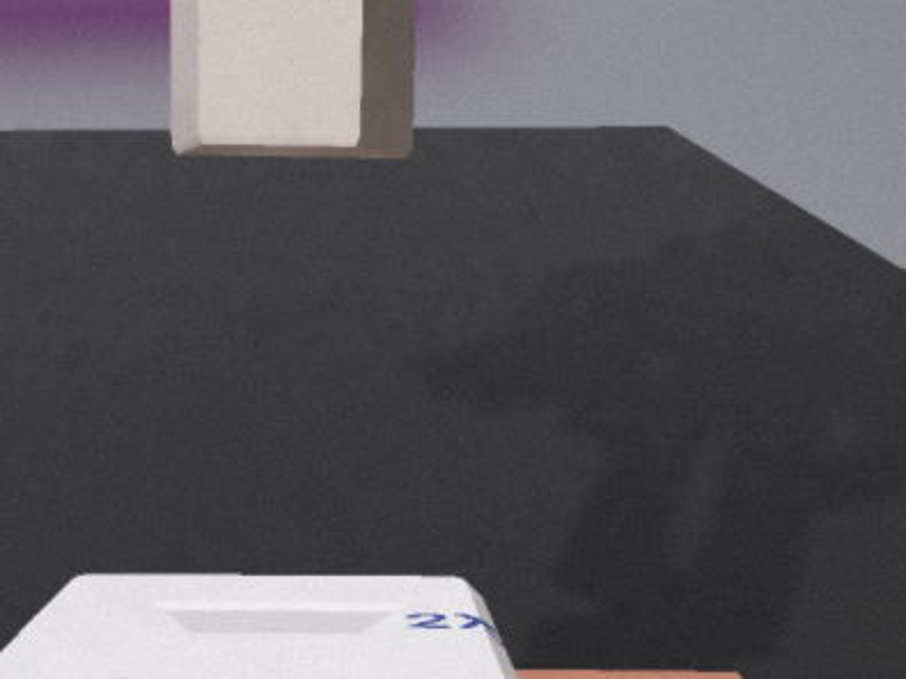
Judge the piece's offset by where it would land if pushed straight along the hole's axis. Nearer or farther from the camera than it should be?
nearer
